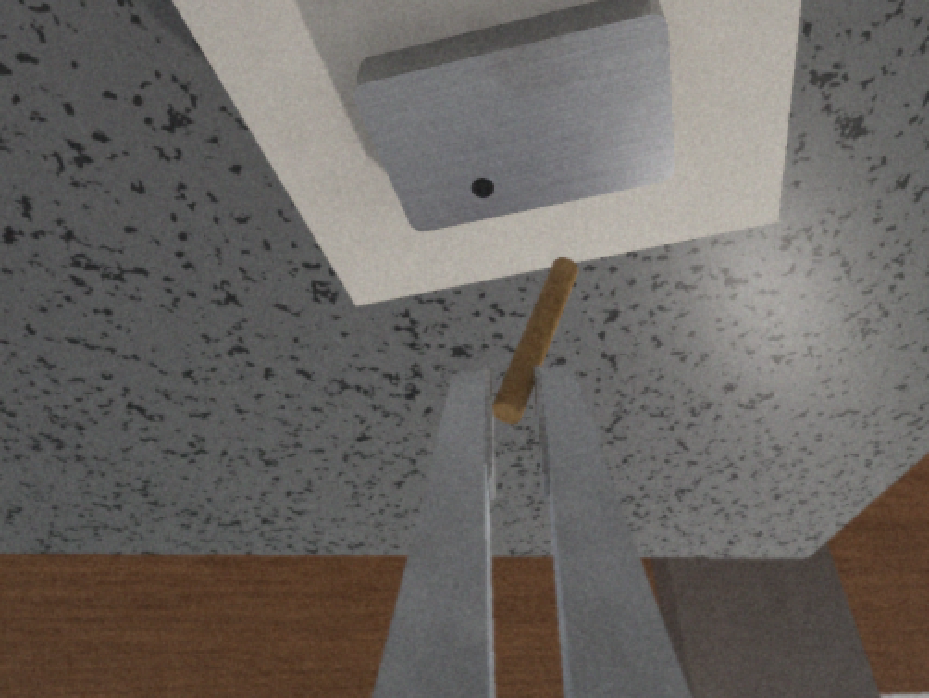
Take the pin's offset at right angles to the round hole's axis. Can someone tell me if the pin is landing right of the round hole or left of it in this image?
It's landing right of it.

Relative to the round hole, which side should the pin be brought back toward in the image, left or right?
Left

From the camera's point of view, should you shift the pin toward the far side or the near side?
The far side

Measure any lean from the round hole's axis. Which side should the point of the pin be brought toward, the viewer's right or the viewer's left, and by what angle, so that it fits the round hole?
The viewer's left, 20°

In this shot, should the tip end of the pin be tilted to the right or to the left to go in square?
It should be tilted to the left.

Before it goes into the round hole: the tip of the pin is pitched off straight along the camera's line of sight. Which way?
Away from the lens
